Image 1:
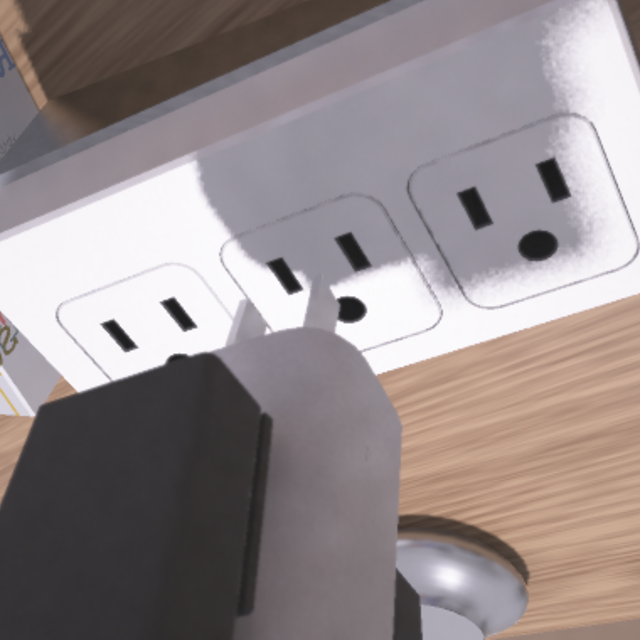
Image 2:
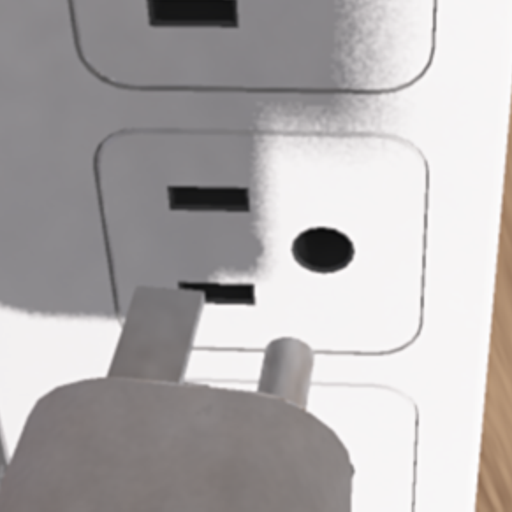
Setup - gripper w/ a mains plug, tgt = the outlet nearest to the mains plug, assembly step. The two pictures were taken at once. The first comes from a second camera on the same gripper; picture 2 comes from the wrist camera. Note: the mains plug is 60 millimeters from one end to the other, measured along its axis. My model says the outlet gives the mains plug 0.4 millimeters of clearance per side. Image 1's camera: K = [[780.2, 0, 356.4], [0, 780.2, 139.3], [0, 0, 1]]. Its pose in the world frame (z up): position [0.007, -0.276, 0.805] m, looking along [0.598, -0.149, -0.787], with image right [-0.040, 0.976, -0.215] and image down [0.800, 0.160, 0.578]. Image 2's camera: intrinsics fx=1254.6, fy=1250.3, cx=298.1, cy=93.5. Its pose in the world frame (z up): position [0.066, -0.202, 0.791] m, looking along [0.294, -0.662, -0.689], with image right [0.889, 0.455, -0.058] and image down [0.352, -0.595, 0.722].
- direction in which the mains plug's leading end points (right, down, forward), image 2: [0.13, -0.59, 0.80]
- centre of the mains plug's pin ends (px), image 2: (228, 344)
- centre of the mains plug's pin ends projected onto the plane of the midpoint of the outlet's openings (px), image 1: (310, 280)
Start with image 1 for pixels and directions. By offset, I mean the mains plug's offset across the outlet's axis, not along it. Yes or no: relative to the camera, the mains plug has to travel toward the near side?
No
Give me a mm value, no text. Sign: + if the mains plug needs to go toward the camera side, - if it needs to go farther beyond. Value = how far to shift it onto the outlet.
-1
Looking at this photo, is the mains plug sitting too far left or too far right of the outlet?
It's sitting too far left.
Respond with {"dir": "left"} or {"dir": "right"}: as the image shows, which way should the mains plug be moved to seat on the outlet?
{"dir": "right"}
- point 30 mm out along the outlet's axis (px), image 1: (317, 436)
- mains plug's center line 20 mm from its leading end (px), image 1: (282, 426)
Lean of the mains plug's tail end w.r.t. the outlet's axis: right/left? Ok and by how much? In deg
3° left
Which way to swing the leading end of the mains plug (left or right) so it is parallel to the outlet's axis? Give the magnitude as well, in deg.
3° left
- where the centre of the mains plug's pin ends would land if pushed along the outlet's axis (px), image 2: (240, 269)
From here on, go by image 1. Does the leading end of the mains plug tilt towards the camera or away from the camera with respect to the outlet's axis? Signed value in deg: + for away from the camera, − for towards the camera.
3
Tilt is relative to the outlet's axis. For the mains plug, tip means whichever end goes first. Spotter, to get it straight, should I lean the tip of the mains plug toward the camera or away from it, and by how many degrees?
Toward the camera, 3°
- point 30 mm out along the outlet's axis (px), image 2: (231, 501)
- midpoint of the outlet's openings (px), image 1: (332, 286)
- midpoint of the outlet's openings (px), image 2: (264, 249)
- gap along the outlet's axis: 10 mm
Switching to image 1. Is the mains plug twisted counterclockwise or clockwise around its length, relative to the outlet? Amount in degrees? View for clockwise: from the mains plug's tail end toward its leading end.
1° clockwise
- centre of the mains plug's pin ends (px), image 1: (304, 325)
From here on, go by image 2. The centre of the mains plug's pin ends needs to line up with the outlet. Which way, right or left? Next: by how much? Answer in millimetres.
2 mm right
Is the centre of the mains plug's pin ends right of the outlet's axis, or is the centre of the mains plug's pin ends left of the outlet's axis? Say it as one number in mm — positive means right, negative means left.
-2
